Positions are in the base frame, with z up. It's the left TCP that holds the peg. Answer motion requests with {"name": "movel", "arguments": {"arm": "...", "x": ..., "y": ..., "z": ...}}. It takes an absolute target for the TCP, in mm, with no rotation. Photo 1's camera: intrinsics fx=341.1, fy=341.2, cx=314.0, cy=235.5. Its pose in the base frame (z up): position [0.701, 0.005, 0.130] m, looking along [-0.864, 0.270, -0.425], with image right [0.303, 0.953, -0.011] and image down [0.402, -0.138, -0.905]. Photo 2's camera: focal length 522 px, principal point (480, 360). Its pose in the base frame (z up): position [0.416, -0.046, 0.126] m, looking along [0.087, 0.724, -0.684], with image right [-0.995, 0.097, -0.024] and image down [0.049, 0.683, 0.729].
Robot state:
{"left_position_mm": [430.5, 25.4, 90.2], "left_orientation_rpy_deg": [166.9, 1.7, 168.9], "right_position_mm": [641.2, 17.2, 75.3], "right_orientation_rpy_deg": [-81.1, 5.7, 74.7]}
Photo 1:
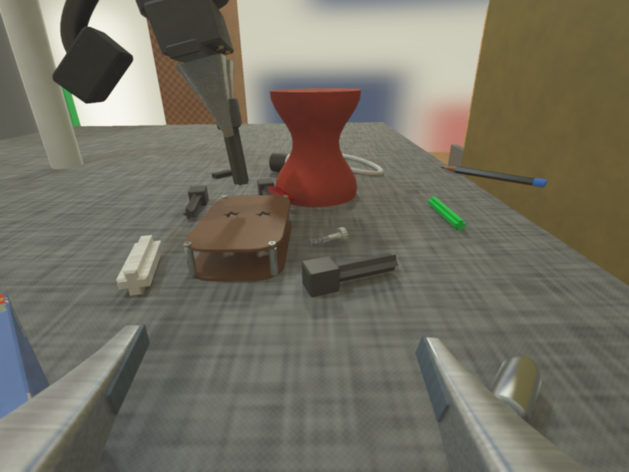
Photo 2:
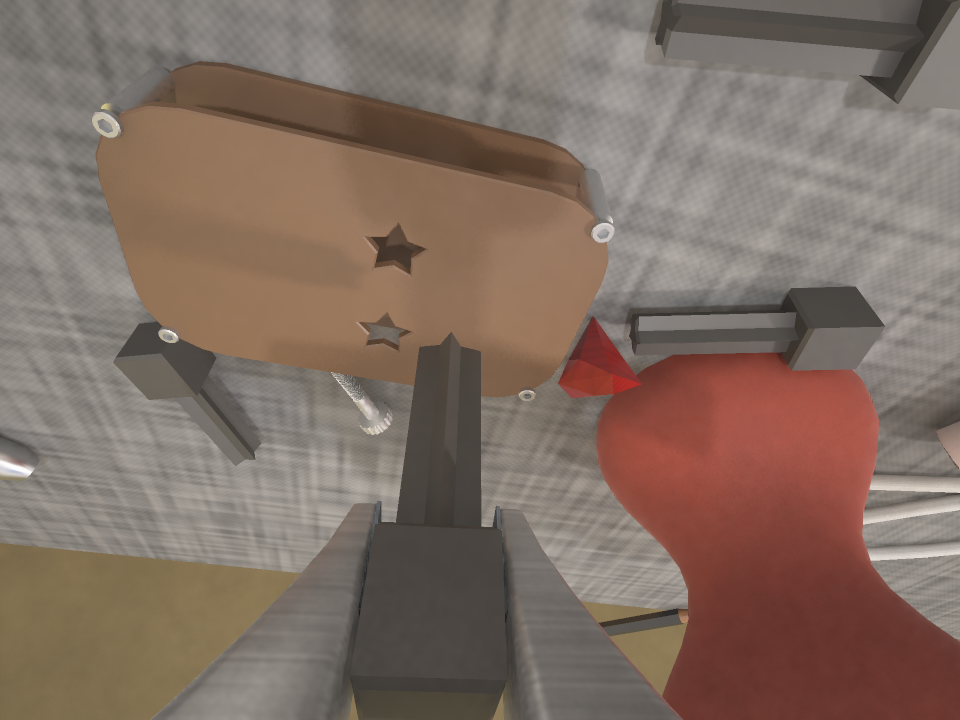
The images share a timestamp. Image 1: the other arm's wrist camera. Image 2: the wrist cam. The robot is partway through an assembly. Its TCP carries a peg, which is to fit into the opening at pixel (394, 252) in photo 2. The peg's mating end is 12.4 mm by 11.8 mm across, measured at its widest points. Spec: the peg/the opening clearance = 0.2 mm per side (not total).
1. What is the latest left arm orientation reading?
[166.9, 1.7, 168.9]
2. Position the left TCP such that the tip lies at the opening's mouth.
{"name": "movel", "arguments": {"arm": "left", "x": 442.2, "y": 13.7, "z": 69.9}}
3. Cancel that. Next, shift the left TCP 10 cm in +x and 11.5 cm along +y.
{"name": "movel", "arguments": {"arm": "left", "x": 530.5, "y": 140.4, "z": 90.2}}
